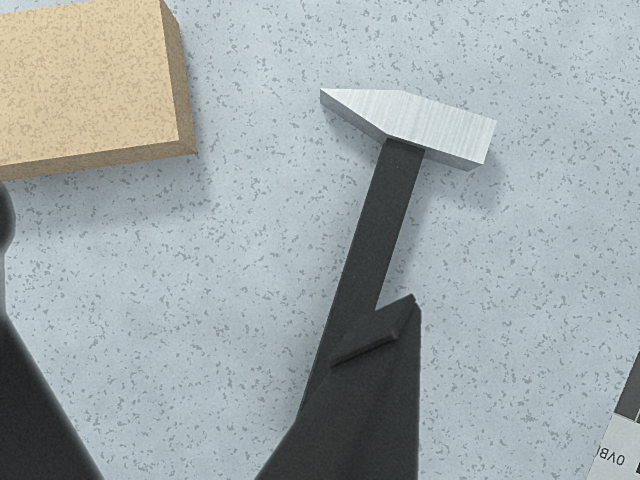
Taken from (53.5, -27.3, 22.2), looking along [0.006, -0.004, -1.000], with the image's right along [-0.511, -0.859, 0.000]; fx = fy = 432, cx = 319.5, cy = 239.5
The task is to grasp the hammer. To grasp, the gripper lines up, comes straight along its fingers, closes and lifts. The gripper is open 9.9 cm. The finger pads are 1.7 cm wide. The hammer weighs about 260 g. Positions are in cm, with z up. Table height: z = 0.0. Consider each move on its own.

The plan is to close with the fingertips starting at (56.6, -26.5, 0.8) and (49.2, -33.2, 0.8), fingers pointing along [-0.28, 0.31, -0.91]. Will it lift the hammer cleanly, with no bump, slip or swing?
Yes.

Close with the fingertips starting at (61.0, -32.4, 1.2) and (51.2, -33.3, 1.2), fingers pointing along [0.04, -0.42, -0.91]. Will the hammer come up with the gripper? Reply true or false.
false

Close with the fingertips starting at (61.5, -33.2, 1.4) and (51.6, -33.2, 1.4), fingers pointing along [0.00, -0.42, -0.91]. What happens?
It slips out of the fingers as they lift.

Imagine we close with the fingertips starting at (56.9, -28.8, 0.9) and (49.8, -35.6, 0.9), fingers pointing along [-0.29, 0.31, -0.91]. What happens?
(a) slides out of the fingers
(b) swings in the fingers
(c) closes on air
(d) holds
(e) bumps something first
d

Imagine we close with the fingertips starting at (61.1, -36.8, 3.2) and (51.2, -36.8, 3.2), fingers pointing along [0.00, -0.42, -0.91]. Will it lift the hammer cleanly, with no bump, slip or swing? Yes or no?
No

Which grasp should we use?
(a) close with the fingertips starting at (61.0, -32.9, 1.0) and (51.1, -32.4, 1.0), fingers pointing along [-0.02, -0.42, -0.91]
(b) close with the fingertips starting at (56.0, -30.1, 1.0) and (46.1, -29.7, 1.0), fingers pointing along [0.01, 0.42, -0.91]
(b)

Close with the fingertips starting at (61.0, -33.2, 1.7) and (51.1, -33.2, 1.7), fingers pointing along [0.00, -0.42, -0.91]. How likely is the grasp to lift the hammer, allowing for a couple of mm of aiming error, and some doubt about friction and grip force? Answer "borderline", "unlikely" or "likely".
unlikely

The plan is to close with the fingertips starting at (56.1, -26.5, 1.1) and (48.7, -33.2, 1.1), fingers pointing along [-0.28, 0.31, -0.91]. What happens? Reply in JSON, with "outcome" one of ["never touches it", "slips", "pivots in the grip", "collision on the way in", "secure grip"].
{"outcome": "secure grip"}
